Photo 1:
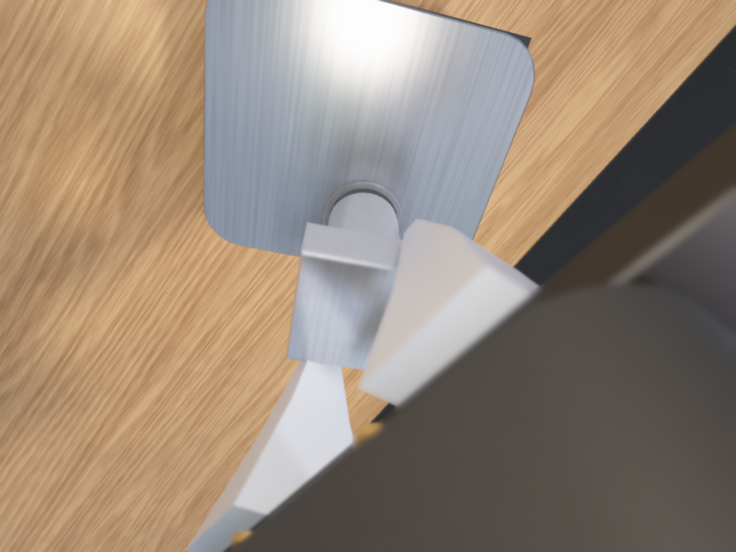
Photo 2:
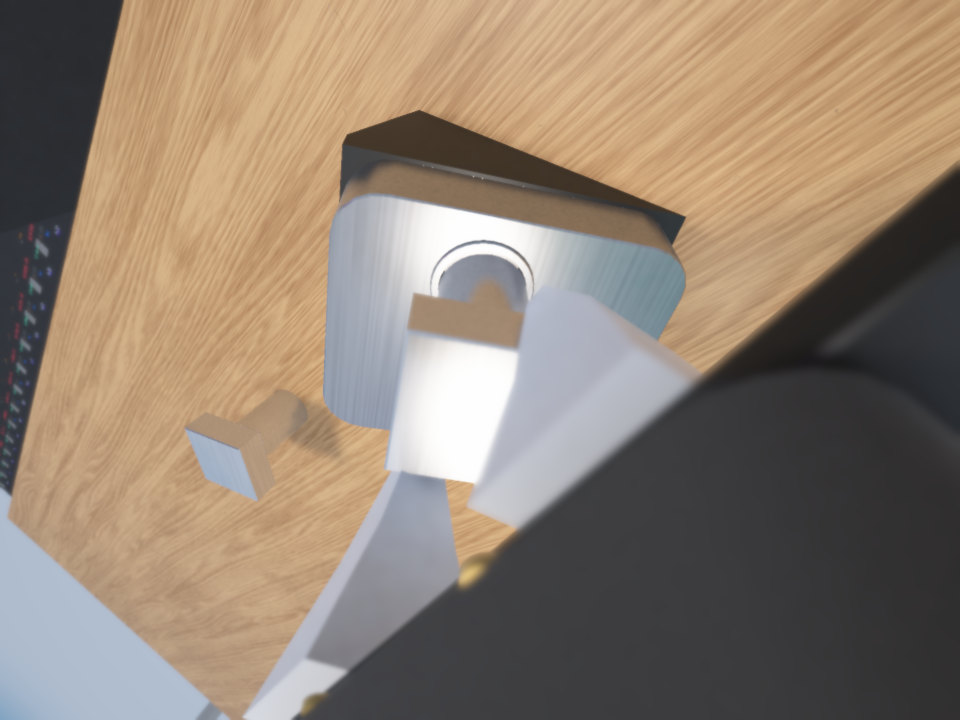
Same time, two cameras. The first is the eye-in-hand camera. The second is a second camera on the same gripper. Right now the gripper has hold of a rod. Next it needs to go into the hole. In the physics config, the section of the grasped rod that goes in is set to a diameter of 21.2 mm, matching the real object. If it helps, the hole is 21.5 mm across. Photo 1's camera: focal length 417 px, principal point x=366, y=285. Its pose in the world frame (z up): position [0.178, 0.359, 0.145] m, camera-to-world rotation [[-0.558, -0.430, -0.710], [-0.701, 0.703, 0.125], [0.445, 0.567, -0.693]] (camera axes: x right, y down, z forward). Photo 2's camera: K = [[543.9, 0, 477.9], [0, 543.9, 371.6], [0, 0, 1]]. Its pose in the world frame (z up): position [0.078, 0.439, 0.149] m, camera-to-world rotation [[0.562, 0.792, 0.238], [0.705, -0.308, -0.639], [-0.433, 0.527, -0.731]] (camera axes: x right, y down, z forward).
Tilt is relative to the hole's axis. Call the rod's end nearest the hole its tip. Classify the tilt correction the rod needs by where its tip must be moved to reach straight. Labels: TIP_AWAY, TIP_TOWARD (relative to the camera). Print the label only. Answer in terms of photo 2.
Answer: TIP_TOWARD
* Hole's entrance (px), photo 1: x=363, y=221
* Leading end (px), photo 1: x=363, y=224
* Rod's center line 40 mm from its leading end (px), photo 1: x=363, y=308
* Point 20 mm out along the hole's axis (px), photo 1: x=362, y=251
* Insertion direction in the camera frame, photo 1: [0.00, -0.54, 0.84]
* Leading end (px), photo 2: x=482, y=294
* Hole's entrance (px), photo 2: x=482, y=290
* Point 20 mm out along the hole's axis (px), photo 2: x=484, y=342
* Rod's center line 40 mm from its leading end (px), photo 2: x=485, y=404
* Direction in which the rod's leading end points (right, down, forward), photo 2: [-0.01, -0.61, 0.79]
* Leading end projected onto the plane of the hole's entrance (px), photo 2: x=482, y=289
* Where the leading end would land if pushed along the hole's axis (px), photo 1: x=363, y=221
